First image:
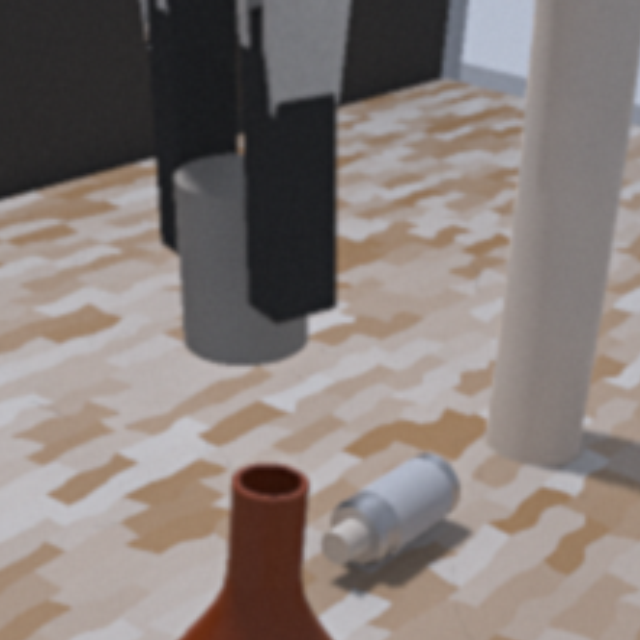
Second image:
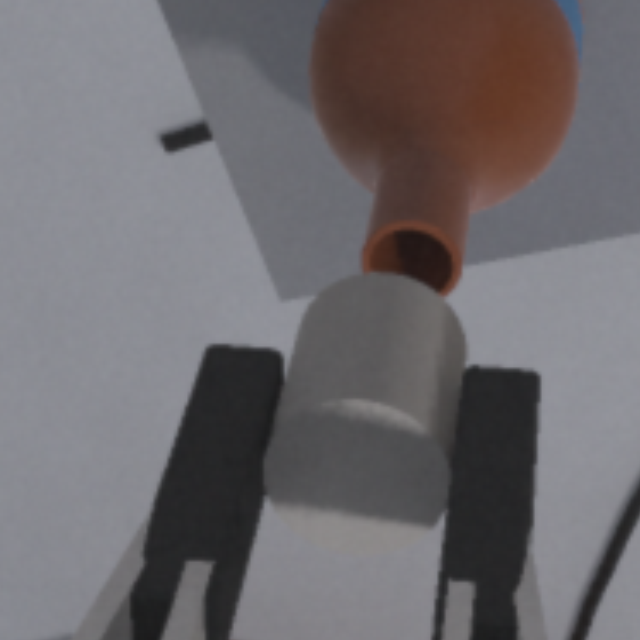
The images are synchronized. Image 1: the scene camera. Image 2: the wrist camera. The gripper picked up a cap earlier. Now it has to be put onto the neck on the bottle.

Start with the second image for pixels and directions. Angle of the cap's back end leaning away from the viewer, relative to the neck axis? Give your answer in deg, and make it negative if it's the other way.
-5
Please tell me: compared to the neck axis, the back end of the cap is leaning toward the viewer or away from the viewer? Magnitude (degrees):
toward, 5°
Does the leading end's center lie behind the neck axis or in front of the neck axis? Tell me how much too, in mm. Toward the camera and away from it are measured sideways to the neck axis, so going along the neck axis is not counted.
in front, 5.5 mm
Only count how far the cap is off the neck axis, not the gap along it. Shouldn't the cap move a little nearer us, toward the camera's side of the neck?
No
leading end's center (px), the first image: [246, 339]
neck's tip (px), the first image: [270, 480]
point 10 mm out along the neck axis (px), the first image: [275, 416]
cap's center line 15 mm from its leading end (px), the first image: [243, 231]
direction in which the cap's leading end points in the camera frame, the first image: [-0.02, 0.88, 0.47]
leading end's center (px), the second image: [382, 346]
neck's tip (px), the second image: [411, 264]
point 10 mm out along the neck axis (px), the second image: [401, 318]
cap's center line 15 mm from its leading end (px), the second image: [366, 432]
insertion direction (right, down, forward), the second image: [0.03, -0.63, 0.77]
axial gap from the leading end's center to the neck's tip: 22.8 mm
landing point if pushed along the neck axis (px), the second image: [406, 218]
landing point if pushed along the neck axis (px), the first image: [237, 491]
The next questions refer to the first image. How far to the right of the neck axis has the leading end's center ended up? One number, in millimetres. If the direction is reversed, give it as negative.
-4.4
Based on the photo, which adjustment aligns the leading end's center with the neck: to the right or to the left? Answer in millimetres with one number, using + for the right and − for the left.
4.4
